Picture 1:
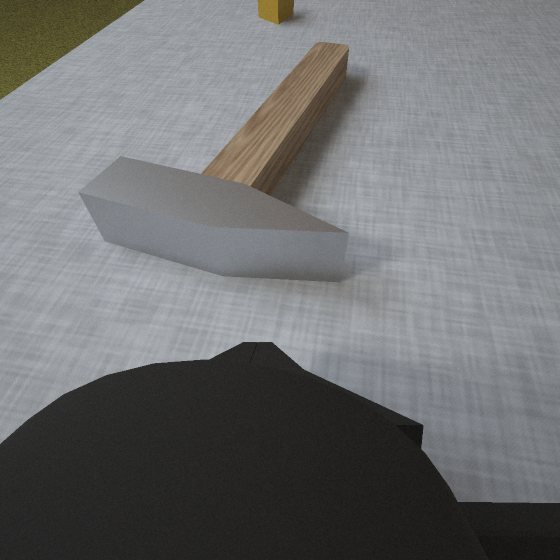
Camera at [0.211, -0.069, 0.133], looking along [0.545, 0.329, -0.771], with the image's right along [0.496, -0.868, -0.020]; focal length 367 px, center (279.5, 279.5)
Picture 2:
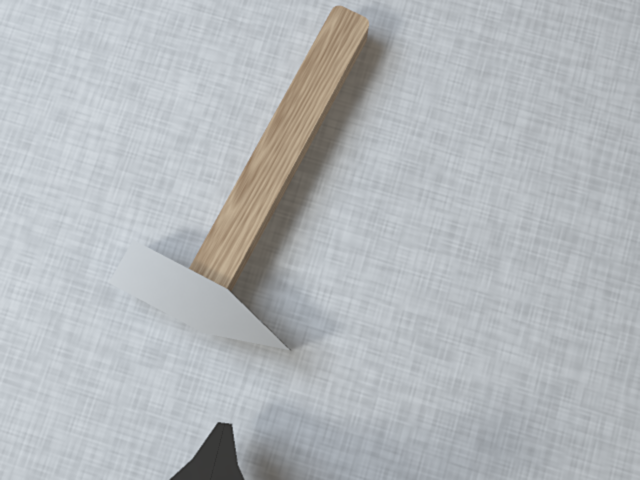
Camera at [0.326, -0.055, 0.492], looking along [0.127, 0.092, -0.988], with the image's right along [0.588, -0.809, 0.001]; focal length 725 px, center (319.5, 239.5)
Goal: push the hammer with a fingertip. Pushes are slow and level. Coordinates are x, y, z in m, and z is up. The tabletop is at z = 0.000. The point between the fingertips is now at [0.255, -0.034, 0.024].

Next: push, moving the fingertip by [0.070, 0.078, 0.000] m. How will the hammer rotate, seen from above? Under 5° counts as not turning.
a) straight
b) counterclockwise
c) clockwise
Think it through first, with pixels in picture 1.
The push goes from [258, 361] to [200, 180].
In picture 1, it goes mostly up.
The center of mass is at [209, 206]. Projected to the push's height, it's at [206, 192].
The push's line passes through the center of mass.
Pushing up, through the center of mass, slides it with almost no turn.
Answer: a
